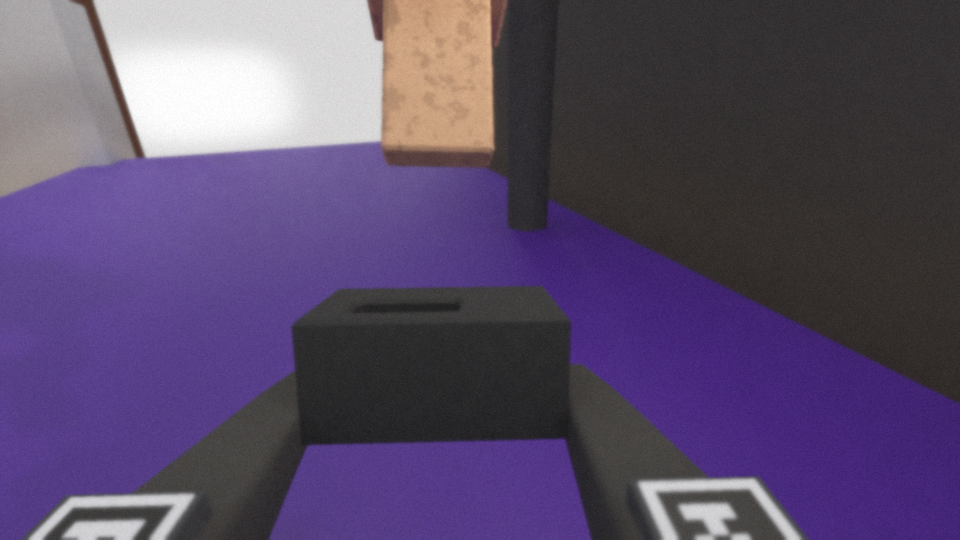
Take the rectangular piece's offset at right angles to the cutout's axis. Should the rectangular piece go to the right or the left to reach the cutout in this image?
The left
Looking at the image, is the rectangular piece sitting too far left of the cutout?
No
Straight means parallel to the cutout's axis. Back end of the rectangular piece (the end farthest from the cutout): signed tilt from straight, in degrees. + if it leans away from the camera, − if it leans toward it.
19°
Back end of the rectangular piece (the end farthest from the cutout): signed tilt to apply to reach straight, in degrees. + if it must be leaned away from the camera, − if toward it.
-19°
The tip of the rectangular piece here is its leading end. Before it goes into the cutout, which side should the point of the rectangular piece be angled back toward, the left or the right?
It should be angled back toward the right.
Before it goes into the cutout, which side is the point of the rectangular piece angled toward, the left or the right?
It's angled toward the left.
